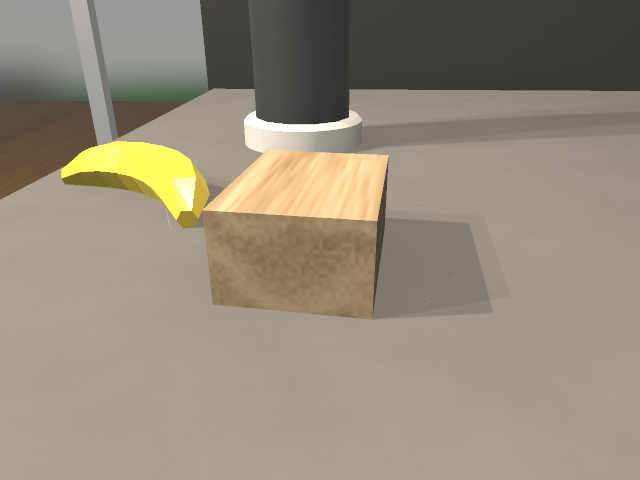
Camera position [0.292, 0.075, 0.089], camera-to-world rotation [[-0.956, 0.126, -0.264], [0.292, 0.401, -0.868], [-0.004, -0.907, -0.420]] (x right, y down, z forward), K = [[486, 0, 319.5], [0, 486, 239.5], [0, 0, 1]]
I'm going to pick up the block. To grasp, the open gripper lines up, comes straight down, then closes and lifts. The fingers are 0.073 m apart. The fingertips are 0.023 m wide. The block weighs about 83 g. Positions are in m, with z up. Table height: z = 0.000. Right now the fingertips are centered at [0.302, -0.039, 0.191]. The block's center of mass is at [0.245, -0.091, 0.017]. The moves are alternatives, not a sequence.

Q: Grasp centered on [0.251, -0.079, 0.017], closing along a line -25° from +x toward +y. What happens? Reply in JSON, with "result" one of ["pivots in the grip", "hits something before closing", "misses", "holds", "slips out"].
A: {"result": "holds"}

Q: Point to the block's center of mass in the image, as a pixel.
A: [311, 221]

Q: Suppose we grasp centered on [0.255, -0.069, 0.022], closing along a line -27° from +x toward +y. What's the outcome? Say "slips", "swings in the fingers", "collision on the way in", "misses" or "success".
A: success

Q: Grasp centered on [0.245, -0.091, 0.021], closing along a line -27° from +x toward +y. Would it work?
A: Yes.

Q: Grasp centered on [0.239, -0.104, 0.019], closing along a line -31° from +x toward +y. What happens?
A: It's held firmly, and lifts cleanly.
